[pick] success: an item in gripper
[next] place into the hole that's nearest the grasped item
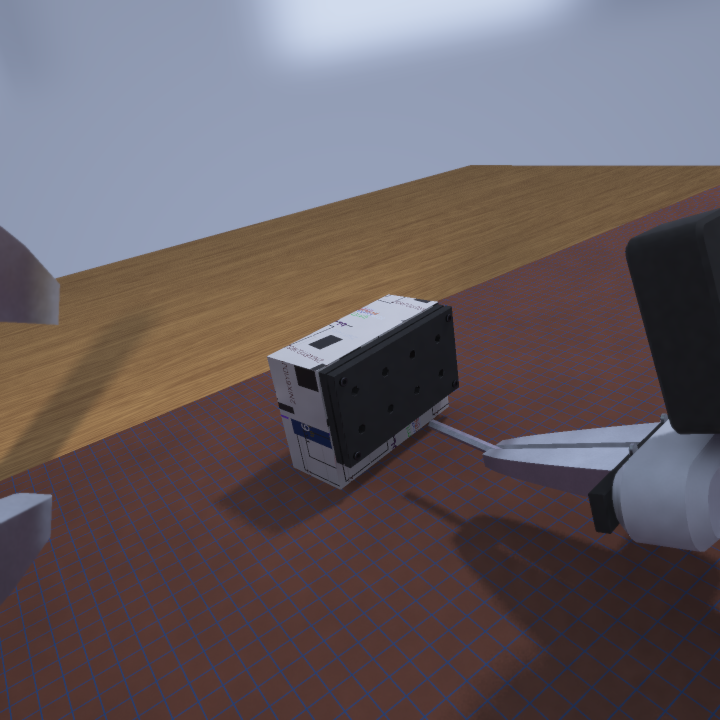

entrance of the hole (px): (390,408)
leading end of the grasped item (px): (430,423)
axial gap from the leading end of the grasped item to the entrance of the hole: 29 mm
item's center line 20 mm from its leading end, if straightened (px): (461,433)
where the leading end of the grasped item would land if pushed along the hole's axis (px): (391,410)

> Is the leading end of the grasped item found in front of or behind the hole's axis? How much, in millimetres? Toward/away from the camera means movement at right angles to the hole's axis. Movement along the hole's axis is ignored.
1 mm behind

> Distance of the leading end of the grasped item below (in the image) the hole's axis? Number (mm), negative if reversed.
1

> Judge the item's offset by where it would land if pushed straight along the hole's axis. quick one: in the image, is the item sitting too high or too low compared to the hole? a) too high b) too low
b

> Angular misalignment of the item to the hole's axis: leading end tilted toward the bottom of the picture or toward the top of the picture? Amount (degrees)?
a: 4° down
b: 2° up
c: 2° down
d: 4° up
d

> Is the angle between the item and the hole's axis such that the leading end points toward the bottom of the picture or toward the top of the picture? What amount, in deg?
4° up

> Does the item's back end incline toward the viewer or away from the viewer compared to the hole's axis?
toward

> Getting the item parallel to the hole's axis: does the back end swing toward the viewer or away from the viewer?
away

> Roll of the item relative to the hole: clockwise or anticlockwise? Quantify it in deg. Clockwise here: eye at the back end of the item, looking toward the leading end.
Hard to tell from this view: probably between 29° clockwise and 12° anticlockwise. A closer look or another angle would help.
